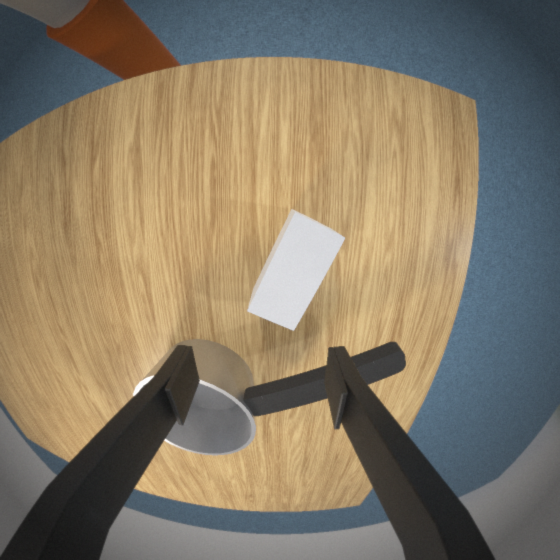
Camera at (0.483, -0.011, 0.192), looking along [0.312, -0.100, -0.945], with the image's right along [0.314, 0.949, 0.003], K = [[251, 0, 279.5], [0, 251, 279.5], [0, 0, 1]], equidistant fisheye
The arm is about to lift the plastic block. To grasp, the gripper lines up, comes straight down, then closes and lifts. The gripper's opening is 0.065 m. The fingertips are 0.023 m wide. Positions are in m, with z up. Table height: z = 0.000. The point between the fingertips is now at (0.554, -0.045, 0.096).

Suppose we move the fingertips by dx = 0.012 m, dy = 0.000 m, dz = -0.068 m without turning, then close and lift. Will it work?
No.
